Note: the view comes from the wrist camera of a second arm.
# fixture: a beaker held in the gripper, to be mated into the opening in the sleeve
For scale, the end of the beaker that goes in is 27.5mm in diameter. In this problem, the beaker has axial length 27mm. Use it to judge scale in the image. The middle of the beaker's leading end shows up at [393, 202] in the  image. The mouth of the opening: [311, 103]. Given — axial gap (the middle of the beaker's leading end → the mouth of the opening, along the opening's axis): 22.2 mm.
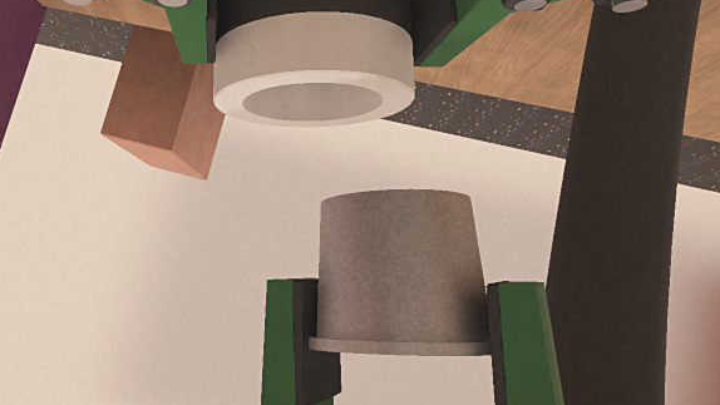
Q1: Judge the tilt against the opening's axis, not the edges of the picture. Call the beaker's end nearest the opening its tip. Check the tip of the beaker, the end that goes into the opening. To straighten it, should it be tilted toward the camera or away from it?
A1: Toward the camera
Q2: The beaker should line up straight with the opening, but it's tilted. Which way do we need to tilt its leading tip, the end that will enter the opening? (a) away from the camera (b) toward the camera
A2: b
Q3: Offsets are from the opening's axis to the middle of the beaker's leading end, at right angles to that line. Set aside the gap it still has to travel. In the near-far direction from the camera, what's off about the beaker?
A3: It's too near the camera.
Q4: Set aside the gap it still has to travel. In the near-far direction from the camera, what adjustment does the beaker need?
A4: Move it farther from the camera.
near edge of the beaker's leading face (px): [397, 189]
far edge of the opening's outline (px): [315, 121]
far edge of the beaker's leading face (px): [389, 212]
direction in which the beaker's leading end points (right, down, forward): [0.01, -0.97, 0.25]
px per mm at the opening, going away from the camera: 1.3
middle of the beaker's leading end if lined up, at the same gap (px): [312, 206]
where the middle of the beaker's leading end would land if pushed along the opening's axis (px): [388, 91]
